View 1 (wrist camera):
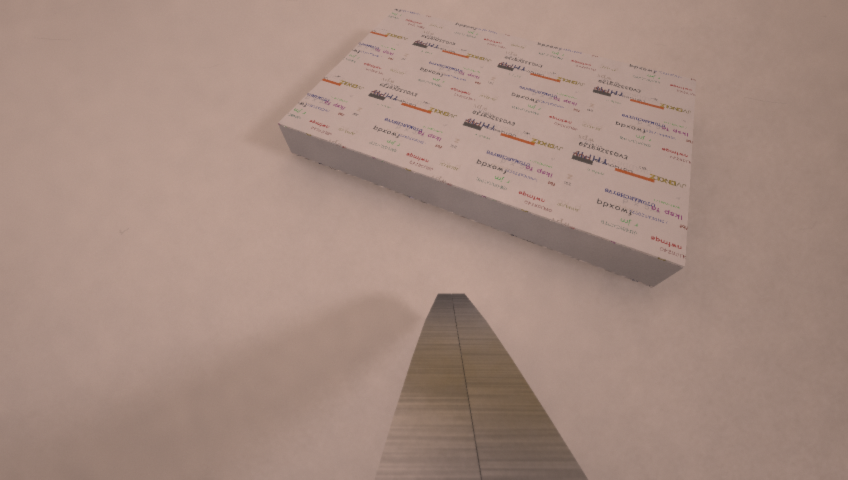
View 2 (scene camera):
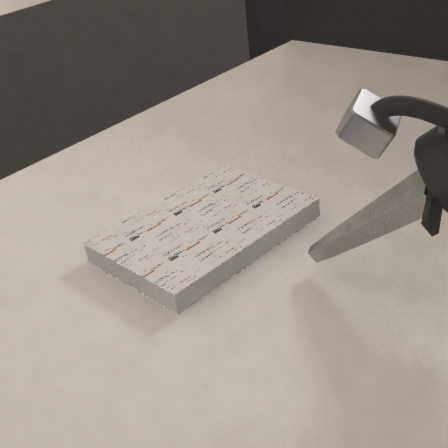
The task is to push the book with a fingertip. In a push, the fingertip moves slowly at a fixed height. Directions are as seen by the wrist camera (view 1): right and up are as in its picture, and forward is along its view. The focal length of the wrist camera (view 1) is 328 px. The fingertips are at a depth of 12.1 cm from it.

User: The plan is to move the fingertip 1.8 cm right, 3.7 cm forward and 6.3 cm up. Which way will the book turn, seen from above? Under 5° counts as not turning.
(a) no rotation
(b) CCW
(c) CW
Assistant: a
